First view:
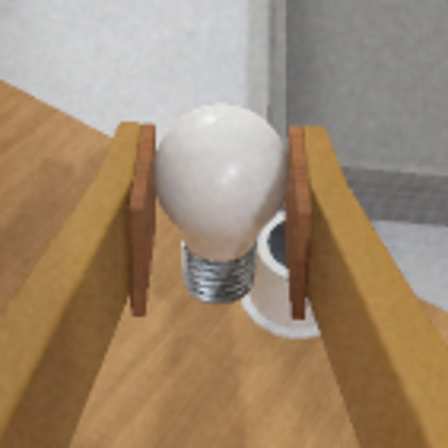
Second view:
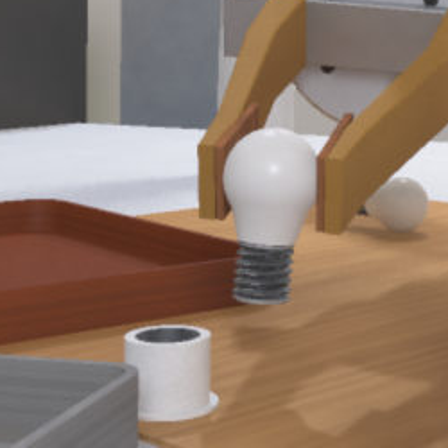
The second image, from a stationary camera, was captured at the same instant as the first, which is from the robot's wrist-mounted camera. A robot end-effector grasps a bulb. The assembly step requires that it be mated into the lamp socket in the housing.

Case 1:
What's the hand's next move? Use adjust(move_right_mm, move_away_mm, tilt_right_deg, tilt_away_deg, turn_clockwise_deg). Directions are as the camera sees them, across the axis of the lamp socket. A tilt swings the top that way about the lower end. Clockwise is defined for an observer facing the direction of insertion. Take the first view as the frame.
adjust(15.2, 17.4, 4, 3, 0)

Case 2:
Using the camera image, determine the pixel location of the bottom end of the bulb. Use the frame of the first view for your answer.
(218, 277)

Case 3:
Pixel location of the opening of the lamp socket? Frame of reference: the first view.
(303, 245)

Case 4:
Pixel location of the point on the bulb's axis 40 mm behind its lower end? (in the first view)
(222, 127)

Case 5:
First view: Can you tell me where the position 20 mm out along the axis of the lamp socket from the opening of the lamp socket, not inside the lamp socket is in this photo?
(318, 176)

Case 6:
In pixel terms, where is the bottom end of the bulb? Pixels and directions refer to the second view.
(261, 299)

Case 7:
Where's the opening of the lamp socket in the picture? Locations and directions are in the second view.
(167, 335)

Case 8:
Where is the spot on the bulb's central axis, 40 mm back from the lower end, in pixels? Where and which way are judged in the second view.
(277, 131)

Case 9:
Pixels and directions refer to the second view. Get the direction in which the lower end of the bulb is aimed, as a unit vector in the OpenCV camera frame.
[-0.09, 1.00, -0.03]

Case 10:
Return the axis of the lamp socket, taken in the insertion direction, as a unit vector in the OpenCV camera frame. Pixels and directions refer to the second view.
[-0.01, 1.00, -0.01]

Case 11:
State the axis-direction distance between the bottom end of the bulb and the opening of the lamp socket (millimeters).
5.9 mm

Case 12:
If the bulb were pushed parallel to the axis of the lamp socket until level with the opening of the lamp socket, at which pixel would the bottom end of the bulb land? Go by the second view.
(260, 324)

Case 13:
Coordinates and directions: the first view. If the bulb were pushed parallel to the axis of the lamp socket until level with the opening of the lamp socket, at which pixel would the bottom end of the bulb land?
(216, 297)
